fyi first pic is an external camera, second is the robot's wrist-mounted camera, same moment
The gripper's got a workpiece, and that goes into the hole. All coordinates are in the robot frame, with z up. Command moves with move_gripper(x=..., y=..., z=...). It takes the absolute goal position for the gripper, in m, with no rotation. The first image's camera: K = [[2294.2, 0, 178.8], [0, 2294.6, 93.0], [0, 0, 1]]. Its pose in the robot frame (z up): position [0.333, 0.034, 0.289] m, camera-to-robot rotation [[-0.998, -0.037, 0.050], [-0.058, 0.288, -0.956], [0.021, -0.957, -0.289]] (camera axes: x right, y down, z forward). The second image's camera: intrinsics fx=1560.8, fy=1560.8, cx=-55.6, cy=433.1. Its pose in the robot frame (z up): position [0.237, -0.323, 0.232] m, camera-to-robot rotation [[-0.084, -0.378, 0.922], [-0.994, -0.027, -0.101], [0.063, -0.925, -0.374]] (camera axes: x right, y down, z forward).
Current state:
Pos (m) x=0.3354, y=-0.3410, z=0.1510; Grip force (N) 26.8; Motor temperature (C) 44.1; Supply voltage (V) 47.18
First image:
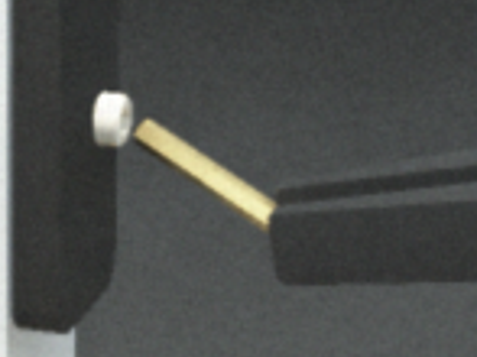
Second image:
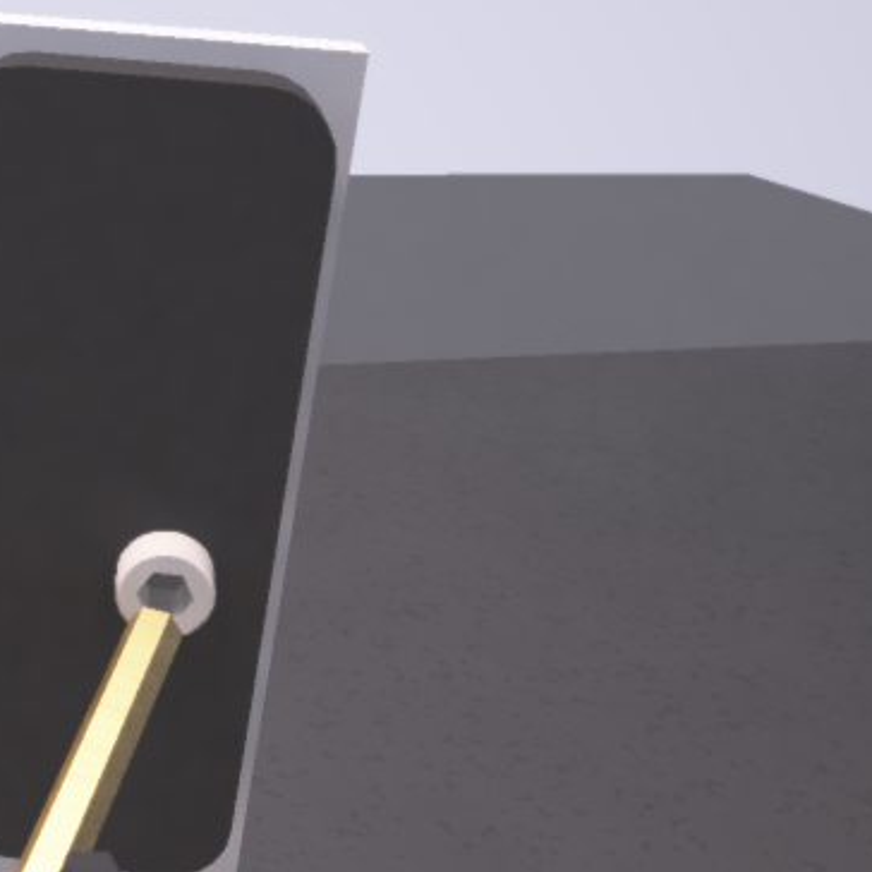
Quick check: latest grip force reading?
26.8 N

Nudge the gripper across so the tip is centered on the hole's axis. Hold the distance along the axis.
move_gripper(x=0.3353, y=-0.3415, z=0.1523)
